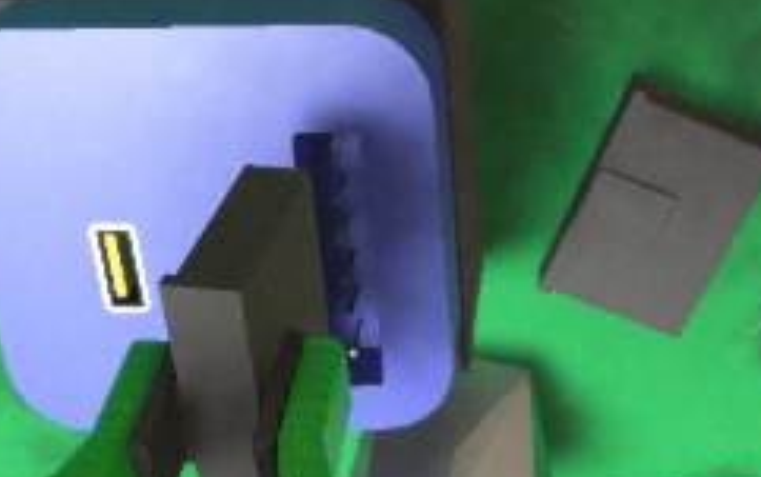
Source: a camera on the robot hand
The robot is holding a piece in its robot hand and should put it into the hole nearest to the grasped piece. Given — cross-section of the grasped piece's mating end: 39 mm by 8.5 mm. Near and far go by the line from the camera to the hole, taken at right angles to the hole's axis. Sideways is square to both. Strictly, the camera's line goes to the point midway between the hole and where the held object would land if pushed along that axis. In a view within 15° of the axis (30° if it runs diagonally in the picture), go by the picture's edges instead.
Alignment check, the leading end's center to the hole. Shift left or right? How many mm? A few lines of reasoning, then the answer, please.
Leading end at (294, 296), hole at (340, 266)
Gap along the axis ≈ 12.8 mm
Pushed straight in, it lands at (311, 250)
Its miss has a component of 32.1 px left
Scale that way ≈ 7.38 px/mm
Offset = 32.1 / 7.38 = 4.3 mm
Answer: 4.3 mm right

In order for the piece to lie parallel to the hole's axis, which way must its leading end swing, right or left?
Left

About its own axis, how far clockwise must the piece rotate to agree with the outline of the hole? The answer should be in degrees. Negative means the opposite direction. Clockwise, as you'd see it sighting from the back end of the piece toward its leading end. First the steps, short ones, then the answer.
Across its leading end, its midline runs from (262, 293) to (326, 299)
Matched to the hole, that would run from (262, 294) to (326, 298)
So it's rolled about 2° clockwise
Answer: -2

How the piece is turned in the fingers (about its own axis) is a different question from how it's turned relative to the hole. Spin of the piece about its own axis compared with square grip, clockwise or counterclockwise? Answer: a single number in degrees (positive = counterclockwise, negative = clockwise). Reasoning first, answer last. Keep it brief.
Across its leading end, its midline runs from (262, 293) to (326, 299)
Square in the fingers, that would run from (262, 294) to (326, 298)
So it's rolled about 2° clockwise
Answer: -2

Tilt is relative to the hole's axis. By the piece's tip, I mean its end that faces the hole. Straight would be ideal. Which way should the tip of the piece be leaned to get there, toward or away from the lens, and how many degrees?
Away from the lens, 9°

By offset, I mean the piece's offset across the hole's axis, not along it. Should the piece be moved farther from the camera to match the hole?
Yes

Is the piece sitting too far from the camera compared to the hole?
No

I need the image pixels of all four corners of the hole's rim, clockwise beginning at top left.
(290, 133), (358, 132), (385, 385), (323, 386)

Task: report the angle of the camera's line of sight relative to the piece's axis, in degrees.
40

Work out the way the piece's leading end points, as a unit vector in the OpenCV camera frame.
[0.14, -0.60, 0.79]
